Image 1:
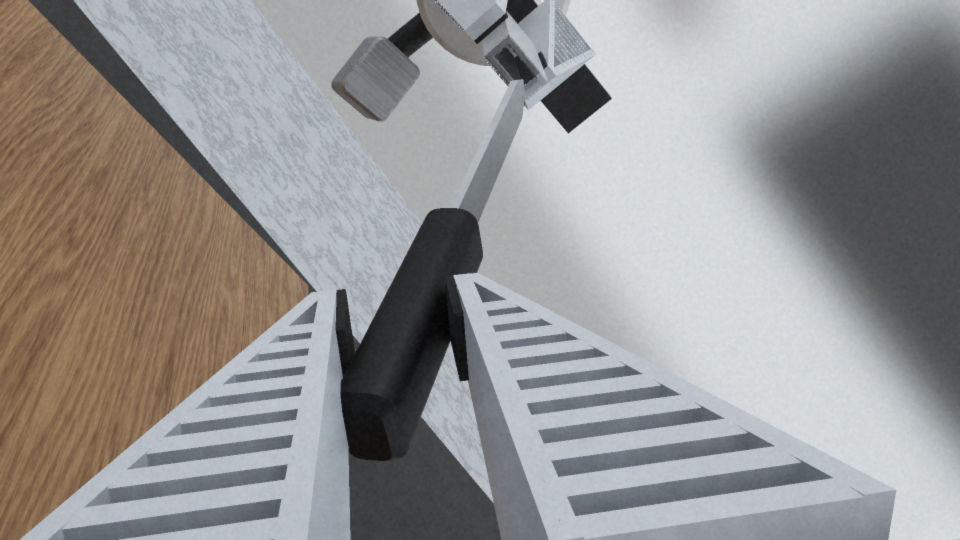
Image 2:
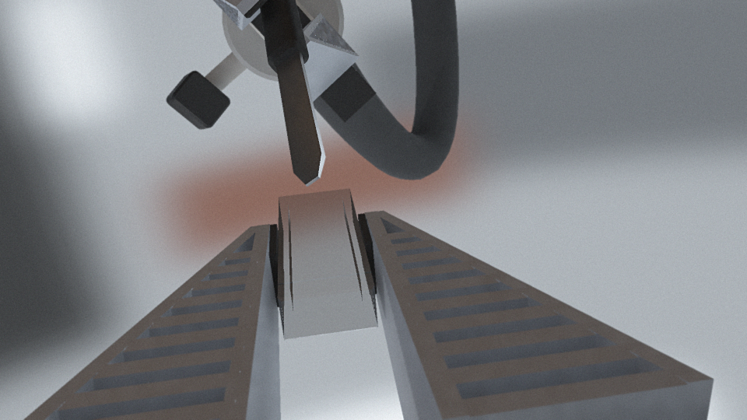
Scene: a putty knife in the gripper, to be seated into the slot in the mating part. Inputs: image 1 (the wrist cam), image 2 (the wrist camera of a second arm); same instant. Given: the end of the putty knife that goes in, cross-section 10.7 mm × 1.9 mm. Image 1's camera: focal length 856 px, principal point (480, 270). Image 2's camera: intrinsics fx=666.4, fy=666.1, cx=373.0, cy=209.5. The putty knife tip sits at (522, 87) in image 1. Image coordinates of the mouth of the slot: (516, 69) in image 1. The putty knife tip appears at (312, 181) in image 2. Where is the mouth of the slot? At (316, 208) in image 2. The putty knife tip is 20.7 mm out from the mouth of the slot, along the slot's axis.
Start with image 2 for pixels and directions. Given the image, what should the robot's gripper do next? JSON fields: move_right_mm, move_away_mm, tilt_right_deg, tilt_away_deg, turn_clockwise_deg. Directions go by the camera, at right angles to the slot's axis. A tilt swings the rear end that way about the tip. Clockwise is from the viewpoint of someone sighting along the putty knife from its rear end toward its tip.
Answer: {"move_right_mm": 0.1, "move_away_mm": -0.3, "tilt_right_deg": 3, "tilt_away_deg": 17, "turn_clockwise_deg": -33}

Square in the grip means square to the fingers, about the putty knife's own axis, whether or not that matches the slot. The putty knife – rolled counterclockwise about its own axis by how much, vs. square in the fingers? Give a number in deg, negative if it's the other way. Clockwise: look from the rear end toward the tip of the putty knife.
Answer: 6
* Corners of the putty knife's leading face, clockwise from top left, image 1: (519, 79), (523, 79), (524, 95), (521, 95)
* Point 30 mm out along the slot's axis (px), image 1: (524, 97)
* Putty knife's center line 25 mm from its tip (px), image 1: (503, 128)
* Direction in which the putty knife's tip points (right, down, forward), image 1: [0.22, -0.58, 0.78]
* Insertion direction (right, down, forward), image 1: [-0.03, -0.46, 0.89]
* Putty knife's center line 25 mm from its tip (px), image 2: (303, 133)
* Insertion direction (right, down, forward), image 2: [0.13, 0.40, -0.91]
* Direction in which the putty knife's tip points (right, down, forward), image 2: [0.19, 0.64, -0.74]
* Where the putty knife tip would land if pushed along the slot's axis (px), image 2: (316, 209)
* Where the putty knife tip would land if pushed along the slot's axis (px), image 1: (517, 68)

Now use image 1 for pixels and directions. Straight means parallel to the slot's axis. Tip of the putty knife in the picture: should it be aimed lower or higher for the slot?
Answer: lower

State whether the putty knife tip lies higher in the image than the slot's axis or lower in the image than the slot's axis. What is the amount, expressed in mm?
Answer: 0.3 mm higher
